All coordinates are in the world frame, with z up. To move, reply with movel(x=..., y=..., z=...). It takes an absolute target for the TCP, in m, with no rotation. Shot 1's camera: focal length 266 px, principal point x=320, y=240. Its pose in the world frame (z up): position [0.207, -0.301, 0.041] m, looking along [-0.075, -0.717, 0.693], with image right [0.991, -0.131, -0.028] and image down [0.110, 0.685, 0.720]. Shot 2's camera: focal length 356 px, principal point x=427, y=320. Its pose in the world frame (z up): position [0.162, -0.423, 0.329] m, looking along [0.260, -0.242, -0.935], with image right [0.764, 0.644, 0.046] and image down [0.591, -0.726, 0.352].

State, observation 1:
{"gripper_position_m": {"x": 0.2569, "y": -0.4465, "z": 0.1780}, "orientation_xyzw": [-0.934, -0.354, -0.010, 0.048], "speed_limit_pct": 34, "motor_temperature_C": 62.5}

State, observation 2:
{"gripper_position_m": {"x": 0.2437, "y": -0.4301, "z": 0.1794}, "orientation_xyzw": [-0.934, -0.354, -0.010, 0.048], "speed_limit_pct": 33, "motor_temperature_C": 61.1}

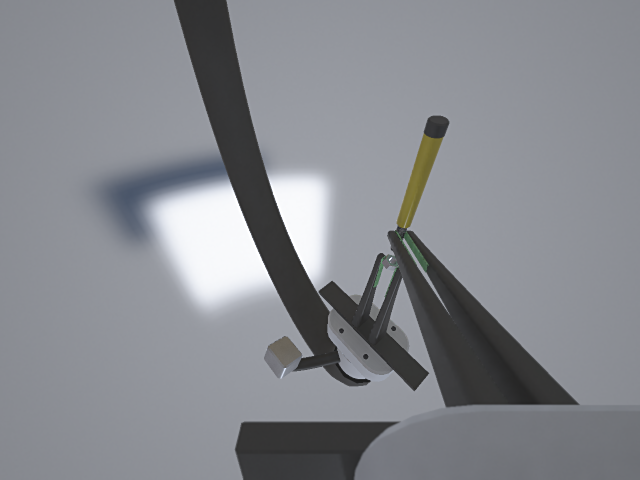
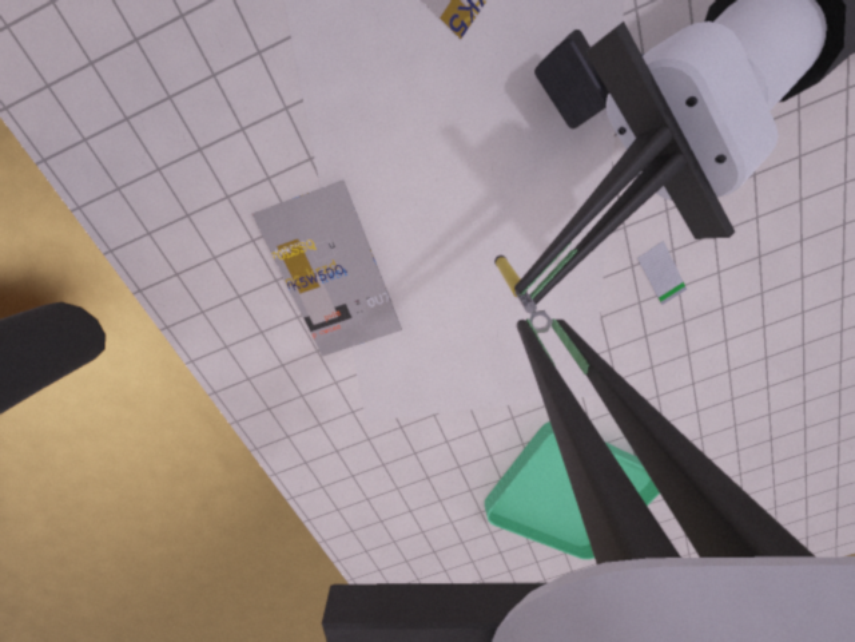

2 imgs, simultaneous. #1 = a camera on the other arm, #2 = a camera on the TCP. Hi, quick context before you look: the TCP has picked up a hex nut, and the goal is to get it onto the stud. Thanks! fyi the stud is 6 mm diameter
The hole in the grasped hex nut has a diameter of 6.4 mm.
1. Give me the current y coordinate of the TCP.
-0.4301 m
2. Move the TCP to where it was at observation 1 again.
movel(x=0.2569, y=-0.4465, z=0.1780)
